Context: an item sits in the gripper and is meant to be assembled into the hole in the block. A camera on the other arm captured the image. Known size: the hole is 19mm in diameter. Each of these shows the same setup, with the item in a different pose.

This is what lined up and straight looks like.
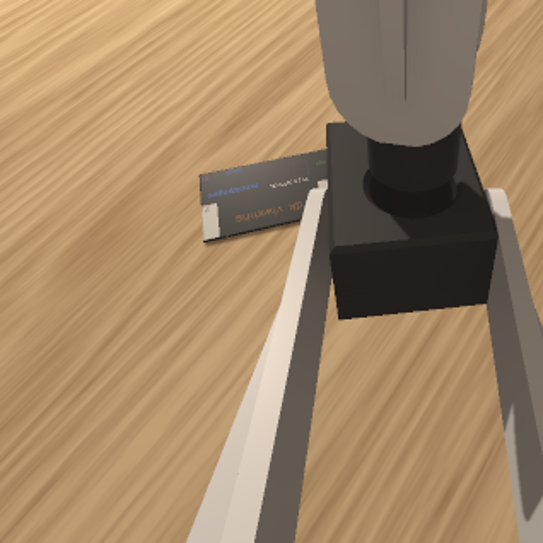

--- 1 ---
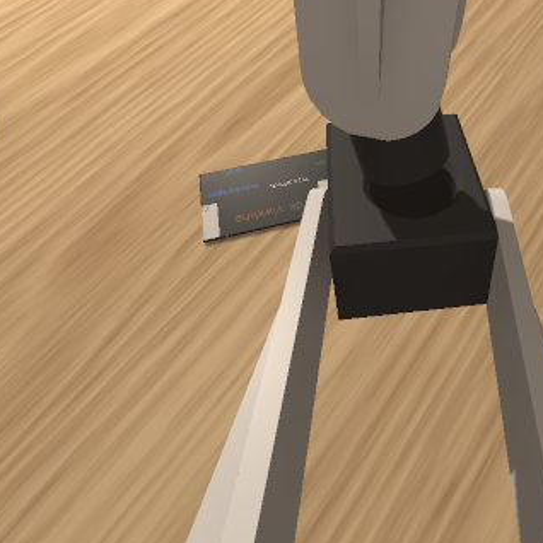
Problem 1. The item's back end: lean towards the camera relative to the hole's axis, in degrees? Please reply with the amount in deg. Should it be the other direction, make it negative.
-7.8
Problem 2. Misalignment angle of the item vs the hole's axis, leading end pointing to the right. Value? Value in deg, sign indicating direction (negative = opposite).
13.7
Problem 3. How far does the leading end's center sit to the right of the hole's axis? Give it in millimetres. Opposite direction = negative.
-1.6
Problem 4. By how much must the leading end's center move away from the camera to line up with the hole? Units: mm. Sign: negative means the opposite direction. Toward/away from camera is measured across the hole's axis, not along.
0.8

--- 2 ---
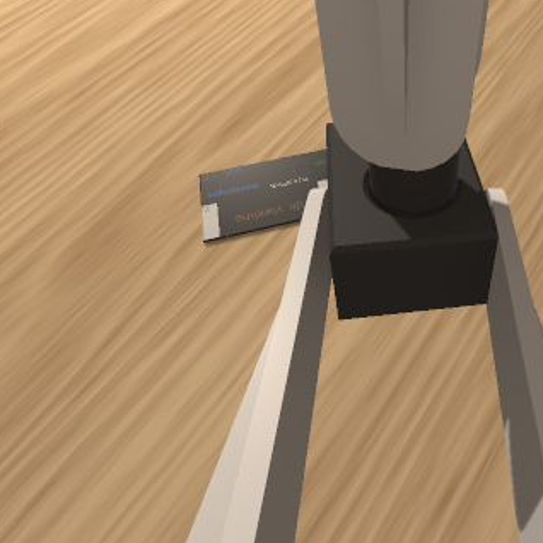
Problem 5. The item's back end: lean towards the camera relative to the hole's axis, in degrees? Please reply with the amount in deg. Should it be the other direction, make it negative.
0.0
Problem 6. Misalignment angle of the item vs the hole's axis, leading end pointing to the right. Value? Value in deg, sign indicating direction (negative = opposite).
0.1
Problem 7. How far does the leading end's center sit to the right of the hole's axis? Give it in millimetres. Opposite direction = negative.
0.1
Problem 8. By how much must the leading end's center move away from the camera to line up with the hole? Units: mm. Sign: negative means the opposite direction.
-0.1

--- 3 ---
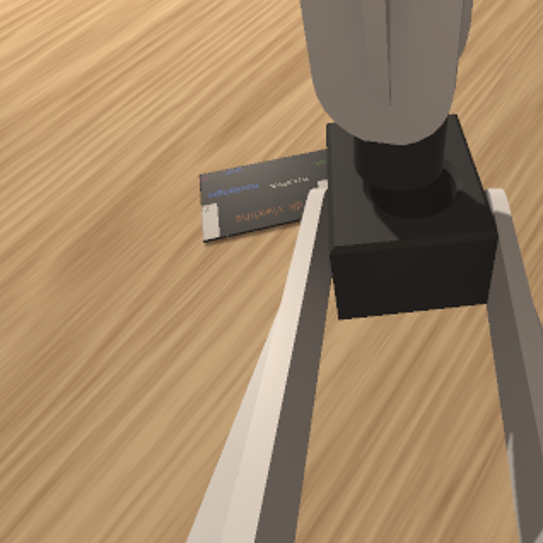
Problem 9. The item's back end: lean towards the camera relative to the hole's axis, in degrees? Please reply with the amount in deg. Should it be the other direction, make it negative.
-3.2
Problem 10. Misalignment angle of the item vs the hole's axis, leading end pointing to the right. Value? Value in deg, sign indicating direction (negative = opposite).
-2.1
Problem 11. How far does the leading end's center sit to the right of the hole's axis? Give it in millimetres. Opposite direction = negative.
-3.0
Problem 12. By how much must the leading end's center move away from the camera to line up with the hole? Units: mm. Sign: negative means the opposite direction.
-0.6

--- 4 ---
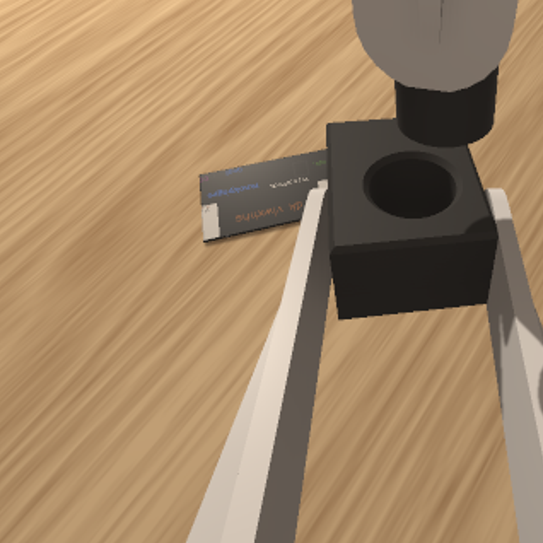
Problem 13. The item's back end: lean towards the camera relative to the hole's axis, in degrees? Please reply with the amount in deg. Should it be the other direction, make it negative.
-0.7
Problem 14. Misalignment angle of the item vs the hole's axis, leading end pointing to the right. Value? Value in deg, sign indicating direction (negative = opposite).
2.4
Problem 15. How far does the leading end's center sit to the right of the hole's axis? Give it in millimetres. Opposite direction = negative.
6.0
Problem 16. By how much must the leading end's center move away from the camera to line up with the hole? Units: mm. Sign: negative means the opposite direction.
0.3

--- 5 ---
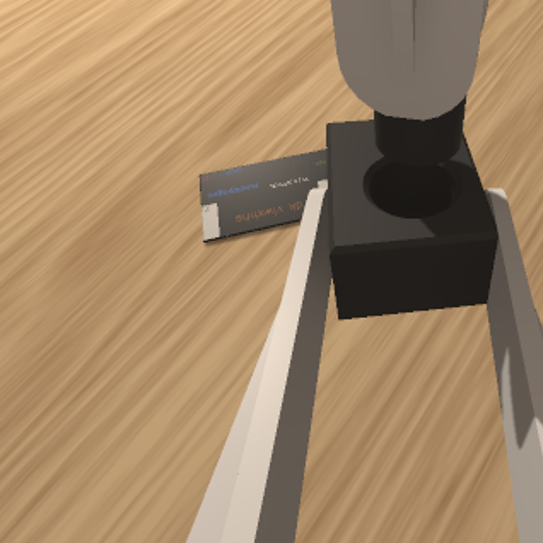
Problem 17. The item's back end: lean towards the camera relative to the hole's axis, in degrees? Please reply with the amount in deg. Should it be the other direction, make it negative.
0.3
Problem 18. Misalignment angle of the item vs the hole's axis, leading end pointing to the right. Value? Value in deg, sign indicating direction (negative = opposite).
-0.8
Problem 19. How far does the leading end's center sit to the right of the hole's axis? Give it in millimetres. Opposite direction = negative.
0.9
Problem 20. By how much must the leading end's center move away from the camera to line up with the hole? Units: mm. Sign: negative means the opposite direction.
-6.2

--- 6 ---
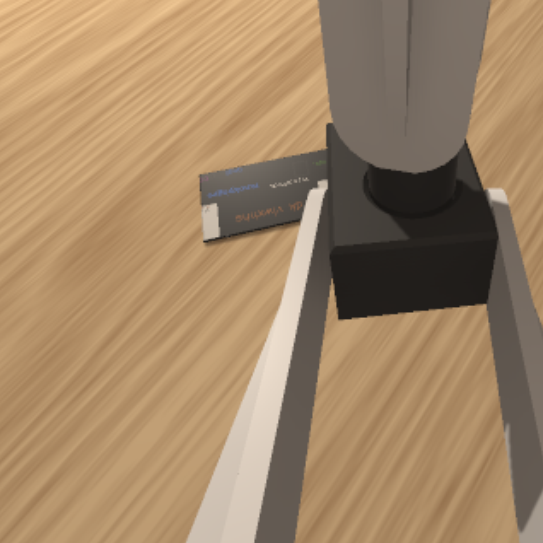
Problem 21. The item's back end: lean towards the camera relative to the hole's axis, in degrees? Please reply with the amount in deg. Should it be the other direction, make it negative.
-0.1
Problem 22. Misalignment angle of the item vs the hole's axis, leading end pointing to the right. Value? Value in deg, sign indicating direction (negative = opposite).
-0.1
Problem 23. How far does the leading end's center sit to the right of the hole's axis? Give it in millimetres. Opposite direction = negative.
-0.1
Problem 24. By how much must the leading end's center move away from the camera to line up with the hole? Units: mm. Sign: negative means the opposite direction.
0.0

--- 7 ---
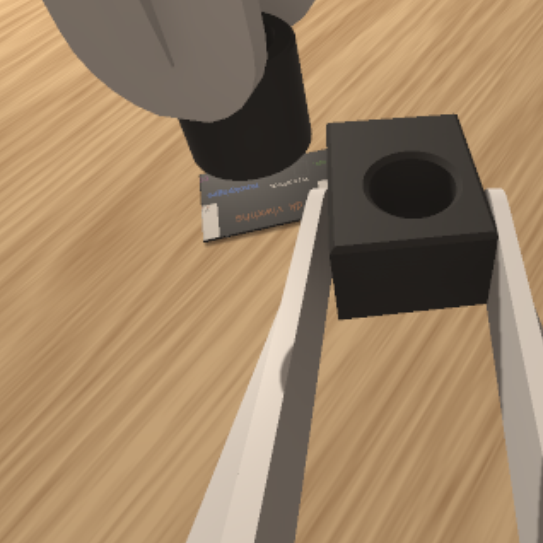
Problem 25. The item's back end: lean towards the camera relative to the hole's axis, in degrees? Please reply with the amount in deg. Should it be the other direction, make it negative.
2.3
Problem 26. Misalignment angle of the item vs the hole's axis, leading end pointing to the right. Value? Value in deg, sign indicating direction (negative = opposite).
1.1
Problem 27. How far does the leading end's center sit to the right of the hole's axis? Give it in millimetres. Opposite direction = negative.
-28.1
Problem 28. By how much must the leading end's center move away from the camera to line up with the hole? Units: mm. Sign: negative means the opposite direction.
12.8
